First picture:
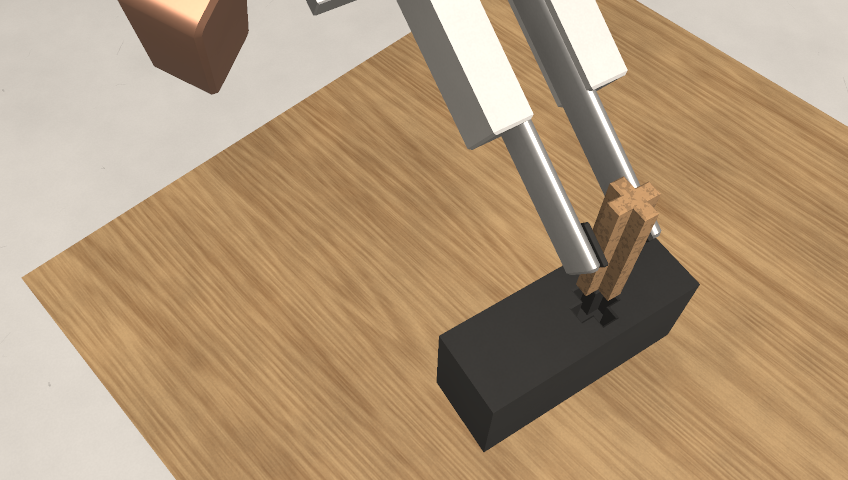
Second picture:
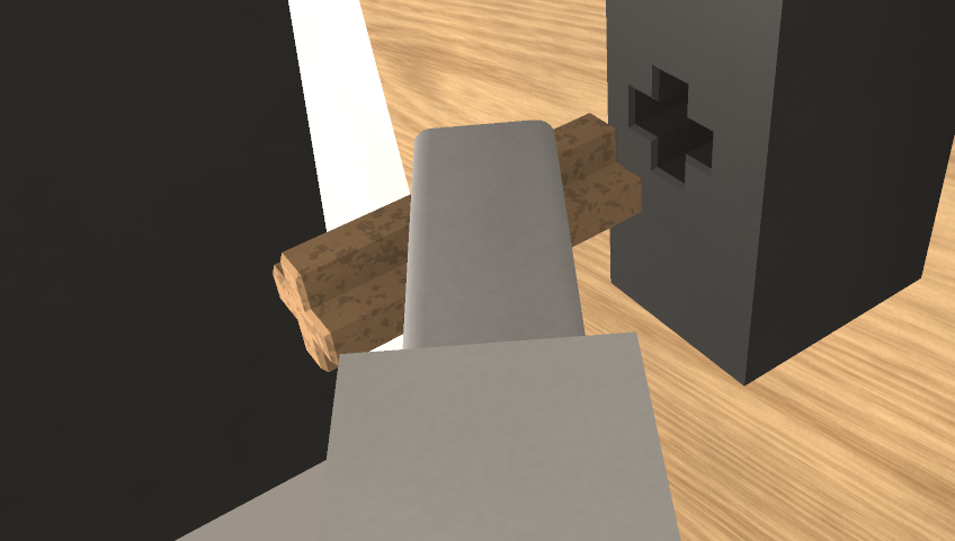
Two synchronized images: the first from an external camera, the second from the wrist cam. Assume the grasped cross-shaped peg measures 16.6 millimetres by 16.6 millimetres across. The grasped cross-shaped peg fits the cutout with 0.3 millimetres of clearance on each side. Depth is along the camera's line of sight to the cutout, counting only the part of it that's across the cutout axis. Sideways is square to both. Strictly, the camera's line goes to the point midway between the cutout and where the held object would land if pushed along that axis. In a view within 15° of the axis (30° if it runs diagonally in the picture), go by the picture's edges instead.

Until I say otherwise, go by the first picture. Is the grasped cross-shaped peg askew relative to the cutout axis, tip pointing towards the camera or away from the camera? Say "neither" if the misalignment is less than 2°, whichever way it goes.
neither

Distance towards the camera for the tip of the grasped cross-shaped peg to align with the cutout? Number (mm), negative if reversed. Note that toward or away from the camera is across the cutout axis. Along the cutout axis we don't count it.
1.2

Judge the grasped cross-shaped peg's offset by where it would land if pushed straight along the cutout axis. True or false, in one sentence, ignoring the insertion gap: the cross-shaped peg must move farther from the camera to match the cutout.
False, it must not move farther from the camera.

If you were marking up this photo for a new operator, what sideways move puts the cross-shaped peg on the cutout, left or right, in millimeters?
Right, 1.9 mm

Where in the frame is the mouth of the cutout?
(594, 303)

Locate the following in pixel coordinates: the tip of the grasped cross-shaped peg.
(598, 281)

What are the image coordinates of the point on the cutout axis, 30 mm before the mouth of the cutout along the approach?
(612, 261)

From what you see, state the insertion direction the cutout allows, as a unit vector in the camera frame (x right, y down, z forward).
[-0.02, 0.55, 0.83]

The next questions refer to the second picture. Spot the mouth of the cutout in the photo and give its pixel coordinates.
(668, 129)

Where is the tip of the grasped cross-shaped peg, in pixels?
(607, 168)

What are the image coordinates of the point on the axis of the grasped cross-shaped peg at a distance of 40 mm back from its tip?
(366, 284)

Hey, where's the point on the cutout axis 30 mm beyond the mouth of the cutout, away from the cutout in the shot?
(505, 204)

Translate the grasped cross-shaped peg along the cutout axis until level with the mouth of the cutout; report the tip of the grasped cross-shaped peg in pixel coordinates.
(678, 135)

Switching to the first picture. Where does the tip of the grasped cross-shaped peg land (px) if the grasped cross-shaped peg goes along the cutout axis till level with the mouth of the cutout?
(591, 299)

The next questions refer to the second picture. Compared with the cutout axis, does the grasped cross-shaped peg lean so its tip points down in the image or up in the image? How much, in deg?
Up, 1°

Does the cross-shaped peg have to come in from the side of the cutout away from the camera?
No

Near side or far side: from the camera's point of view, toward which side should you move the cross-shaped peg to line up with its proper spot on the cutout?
Far side

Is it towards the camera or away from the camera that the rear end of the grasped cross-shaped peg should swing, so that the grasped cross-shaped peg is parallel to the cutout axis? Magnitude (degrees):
Towards, 1°

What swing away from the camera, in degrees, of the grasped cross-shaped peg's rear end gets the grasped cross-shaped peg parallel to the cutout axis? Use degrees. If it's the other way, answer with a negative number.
-1
